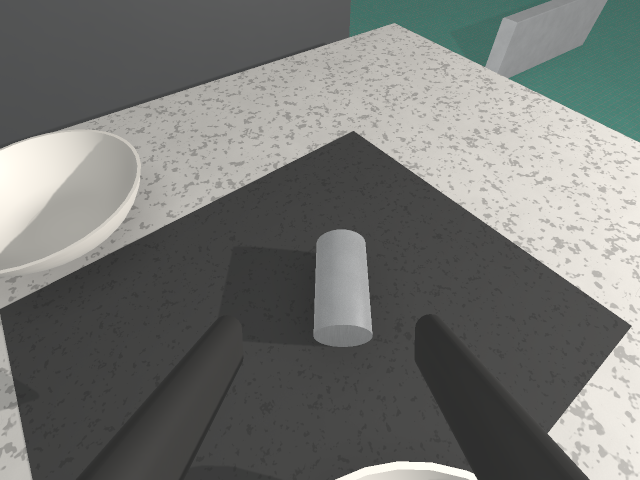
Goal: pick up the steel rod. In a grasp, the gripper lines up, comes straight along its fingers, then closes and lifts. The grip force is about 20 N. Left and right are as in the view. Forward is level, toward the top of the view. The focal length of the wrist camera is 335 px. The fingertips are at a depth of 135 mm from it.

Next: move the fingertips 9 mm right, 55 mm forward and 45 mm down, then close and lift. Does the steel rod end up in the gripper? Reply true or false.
false

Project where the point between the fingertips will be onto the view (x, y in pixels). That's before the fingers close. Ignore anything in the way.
[342, 280]

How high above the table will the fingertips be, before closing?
54 mm

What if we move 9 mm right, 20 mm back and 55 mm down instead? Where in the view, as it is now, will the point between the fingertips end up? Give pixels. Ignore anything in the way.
[346, 421]

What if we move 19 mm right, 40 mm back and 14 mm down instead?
[381, 463]

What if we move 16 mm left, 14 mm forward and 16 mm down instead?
[292, 325]
